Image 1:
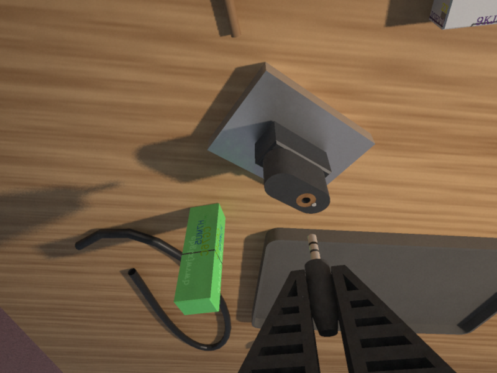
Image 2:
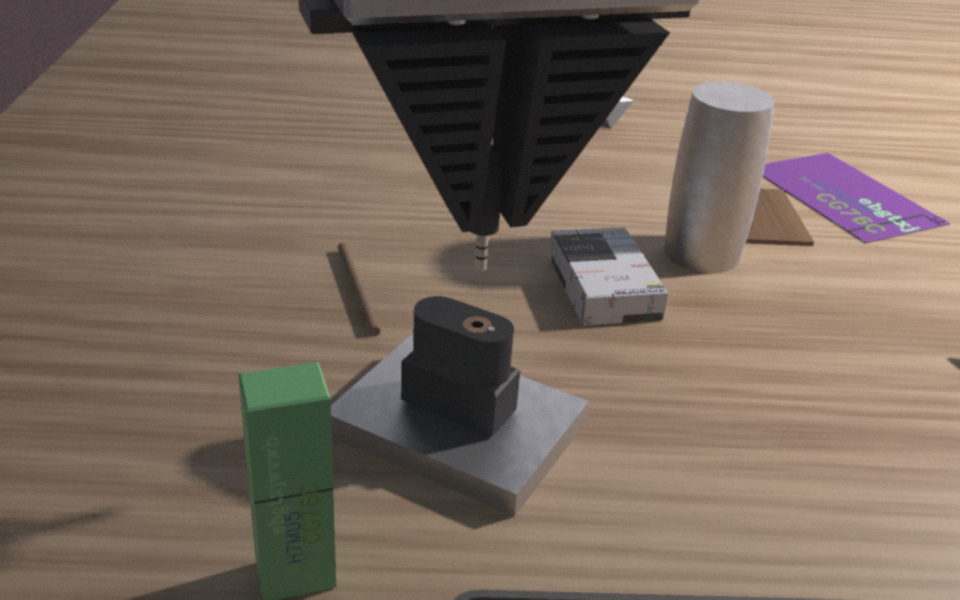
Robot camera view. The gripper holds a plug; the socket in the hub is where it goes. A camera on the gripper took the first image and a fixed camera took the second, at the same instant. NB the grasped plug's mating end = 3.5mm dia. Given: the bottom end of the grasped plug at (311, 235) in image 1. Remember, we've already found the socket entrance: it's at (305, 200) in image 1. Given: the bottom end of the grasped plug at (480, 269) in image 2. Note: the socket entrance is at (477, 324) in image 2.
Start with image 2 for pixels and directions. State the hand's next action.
It's lined up and straight, so push it straight in.
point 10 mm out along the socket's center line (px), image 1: (308, 217)
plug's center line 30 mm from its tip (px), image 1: (323, 305)
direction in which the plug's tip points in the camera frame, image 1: [0.00, -0.69, 0.72]
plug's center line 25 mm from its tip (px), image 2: (485, 194)
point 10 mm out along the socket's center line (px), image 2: (479, 297)
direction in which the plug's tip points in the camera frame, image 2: [-0.05, 0.84, 0.54]
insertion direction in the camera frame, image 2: [-0.05, 0.84, 0.54]
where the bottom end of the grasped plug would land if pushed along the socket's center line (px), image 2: (476, 324)
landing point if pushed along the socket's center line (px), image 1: (305, 200)
